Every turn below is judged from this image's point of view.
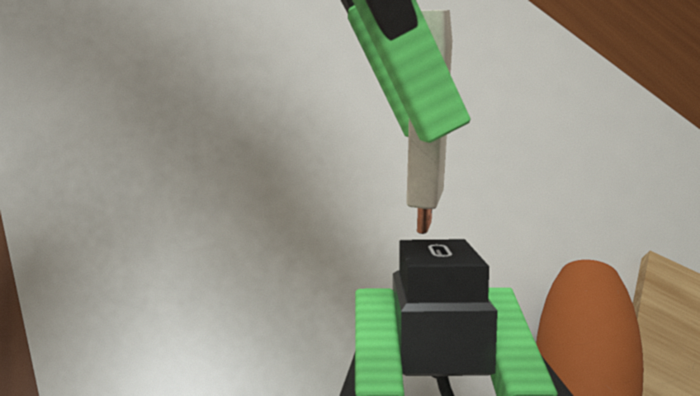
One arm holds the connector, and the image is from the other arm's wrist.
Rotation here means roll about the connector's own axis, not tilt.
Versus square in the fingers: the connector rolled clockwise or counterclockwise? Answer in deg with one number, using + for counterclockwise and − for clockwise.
-18
